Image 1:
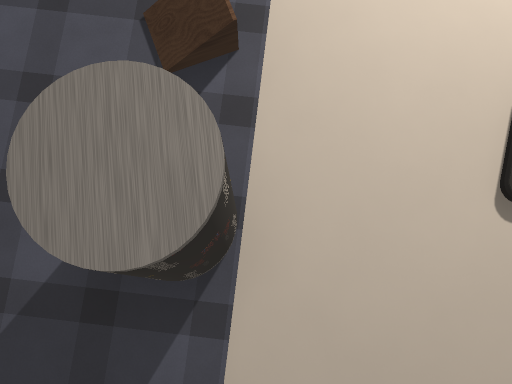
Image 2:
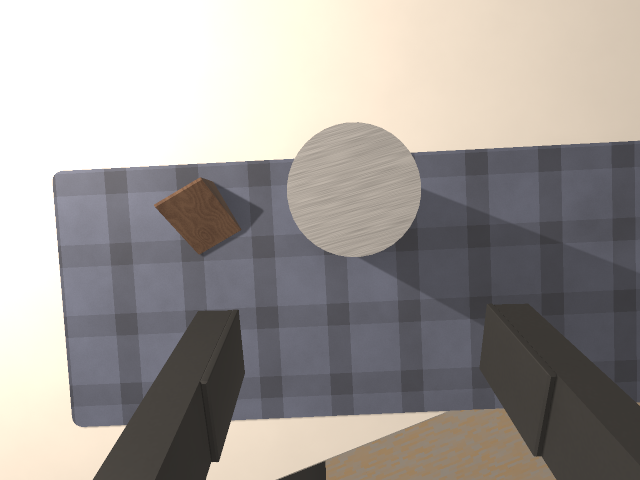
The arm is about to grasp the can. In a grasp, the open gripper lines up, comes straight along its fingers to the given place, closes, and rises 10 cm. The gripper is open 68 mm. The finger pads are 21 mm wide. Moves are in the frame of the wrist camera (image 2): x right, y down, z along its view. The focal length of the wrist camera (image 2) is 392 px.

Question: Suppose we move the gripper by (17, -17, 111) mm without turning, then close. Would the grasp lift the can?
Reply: No

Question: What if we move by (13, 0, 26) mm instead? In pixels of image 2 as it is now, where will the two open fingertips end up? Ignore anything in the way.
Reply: (293, 322) and (488, 318)
